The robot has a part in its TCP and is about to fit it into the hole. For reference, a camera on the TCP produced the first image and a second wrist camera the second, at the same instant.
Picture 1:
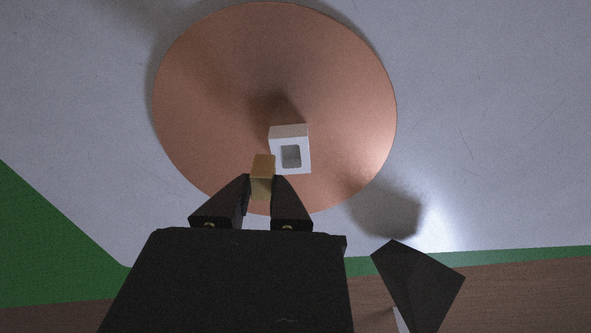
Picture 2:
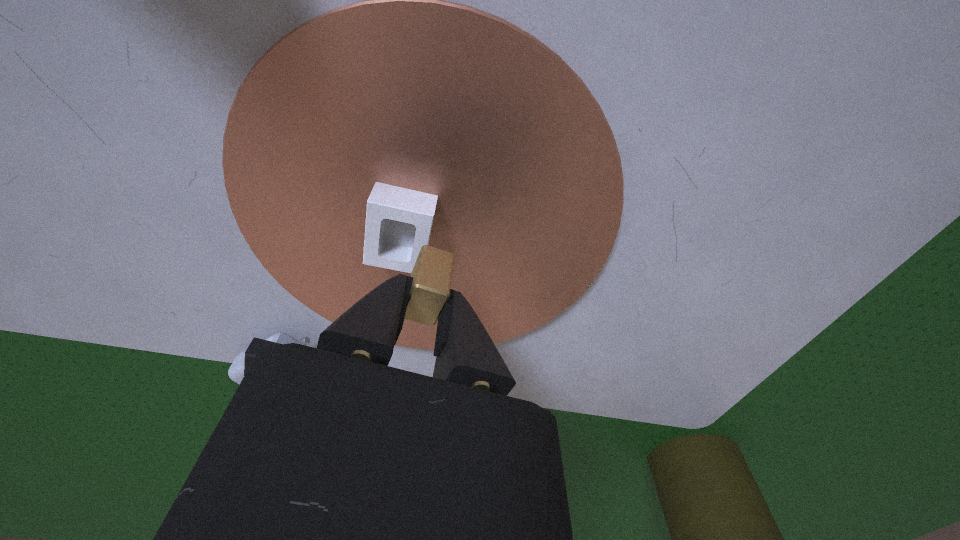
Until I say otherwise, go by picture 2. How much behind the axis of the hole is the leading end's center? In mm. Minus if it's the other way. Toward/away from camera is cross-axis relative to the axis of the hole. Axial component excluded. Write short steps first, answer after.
Picture 2: leading end at (432, 265), hole at (396, 241)
Picture 1: leading end at (265, 165), hole at (290, 157)
Let g be the gap along the axis, d the offset away from picture 2's camera, and s the offset to the right in picture 2
s ≈ 16.6 mm
In picture 2 it looks 5.0 mm out along the axis: 0.61 g + 0.79 d - 0.06 s = 5.0
In picture 1 it looks 6.7 mm out along the axis: 0.61 g - 0.79 d + 0.09 s = 6.7
Solving: g = 9.2 mm, d = 0.5 mm
So: 0.5

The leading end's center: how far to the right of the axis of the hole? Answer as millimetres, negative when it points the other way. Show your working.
Leading end at (432, 265), hole at (396, 241)
Gap along the axis ≈ 9.2 mm
Pushed straight in, it lands at (434, 251)
Its miss has a component of 39.4 px to the right
Scale that way ≈ 2.37 px/mm
Offset = 39.4 / 2.37 = 16.6 mm
So: 16.6

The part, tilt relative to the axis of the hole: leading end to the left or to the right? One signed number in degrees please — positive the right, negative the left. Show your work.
Leading end at (432, 265)
20 mm back along its center line: (425, 300)
If it were straight, that would be at (426, 298)
The difference has a component of 0.3 px to the left
At about 2.67 px/mm, that's 0.3 / 2.67 = 0.1 mm
Its tail end leans asin(0.1 / 20) = 0° that way
So: 0

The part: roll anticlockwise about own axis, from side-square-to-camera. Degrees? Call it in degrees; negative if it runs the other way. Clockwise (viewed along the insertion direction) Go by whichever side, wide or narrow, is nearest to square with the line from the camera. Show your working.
Across its leading end, its midline runs from (418, 260) to (445, 269)
Square to the camera, that would run from (417, 262) to (446, 267)
So it's rolled about 10° clockwise
So: -10

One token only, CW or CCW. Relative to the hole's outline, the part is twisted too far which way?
CW

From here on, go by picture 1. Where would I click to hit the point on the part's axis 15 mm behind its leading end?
(262, 180)

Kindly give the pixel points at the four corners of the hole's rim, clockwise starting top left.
(278, 145), (299, 144), (302, 167), (282, 169)

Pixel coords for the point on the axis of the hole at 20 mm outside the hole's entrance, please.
(289, 176)

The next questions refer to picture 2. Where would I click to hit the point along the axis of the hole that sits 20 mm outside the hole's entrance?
(387, 271)

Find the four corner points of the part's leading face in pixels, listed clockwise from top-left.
(424, 244), (453, 254), (439, 283), (412, 275)

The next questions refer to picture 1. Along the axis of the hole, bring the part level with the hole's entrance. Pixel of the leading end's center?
(267, 157)
